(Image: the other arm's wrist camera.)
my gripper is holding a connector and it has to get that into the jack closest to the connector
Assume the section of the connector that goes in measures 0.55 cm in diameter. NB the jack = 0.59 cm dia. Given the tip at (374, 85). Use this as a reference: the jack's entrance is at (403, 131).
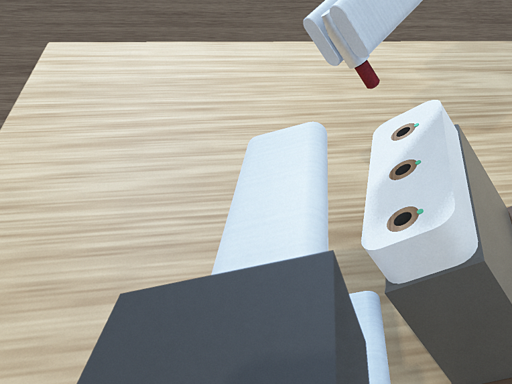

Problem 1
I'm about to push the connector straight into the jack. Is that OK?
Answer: Yes. It's lined up and straight, so slide it straight in.
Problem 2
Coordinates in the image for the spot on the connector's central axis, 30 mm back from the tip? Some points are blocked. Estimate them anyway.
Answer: (331, 17)
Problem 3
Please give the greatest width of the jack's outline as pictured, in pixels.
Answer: 16 px
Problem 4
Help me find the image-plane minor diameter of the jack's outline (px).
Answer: 6 px
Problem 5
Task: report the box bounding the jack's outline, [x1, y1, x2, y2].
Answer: [396, 127, 410, 136]
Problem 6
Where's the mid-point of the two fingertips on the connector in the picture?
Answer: (334, 37)
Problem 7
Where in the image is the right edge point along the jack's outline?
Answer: (409, 127)
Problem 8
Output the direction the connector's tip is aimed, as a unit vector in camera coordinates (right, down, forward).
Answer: [0.57, 0.76, 0.33]
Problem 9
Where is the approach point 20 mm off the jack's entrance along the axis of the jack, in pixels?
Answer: (377, 90)
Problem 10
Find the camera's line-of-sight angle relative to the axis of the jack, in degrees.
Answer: 66°
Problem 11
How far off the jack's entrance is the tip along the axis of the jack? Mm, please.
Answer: 22.3 mm
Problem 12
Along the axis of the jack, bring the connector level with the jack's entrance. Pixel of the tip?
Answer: (403, 131)
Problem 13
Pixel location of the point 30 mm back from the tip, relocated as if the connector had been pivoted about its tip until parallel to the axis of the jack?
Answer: (331, 17)
